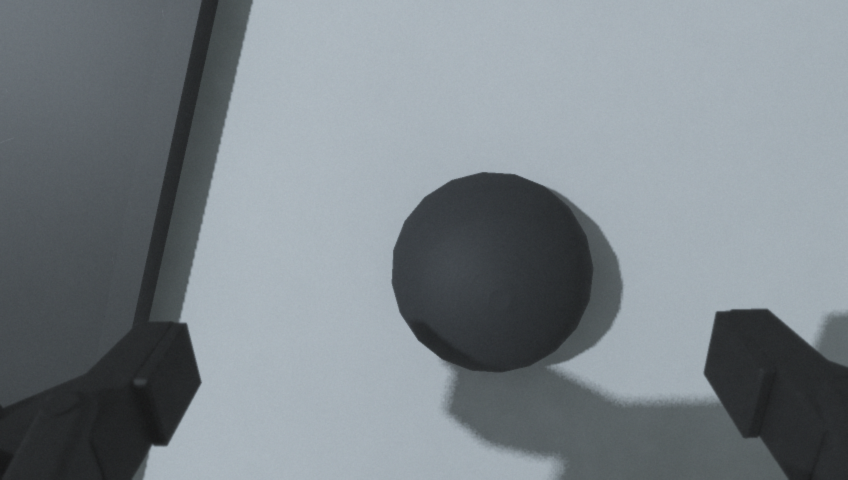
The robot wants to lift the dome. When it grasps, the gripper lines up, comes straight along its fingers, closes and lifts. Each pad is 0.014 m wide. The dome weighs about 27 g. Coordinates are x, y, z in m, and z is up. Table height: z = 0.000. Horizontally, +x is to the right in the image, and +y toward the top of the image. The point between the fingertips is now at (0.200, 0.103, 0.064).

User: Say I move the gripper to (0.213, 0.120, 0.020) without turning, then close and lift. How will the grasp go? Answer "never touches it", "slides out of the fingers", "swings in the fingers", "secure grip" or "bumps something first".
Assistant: slides out of the fingers

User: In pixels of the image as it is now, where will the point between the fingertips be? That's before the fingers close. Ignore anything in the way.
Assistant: (501, 214)
